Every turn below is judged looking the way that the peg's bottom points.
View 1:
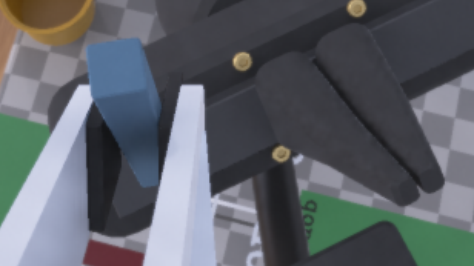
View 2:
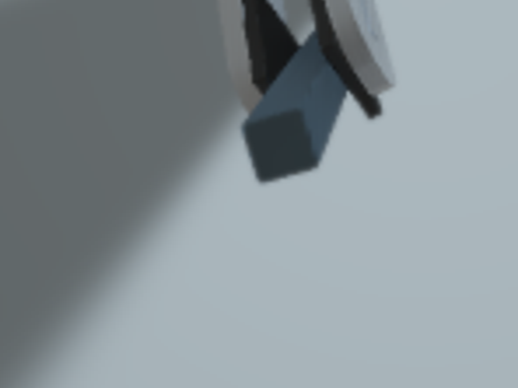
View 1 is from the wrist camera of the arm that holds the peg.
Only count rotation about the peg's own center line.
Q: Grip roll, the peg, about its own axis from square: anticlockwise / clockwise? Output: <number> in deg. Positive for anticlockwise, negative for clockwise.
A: +9.5

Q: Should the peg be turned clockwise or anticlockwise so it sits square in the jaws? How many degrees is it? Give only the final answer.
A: Clockwise, 9.5°
